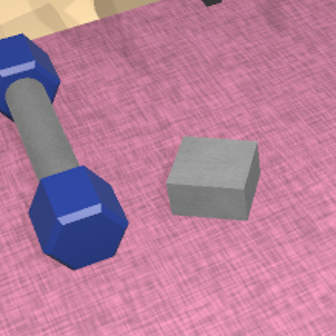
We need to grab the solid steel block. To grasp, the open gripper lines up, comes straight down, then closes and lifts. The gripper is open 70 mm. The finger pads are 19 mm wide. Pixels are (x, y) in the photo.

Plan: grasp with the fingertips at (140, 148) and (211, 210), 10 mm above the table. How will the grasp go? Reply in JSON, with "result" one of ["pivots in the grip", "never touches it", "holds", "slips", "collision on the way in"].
{"result": "collision on the way in"}
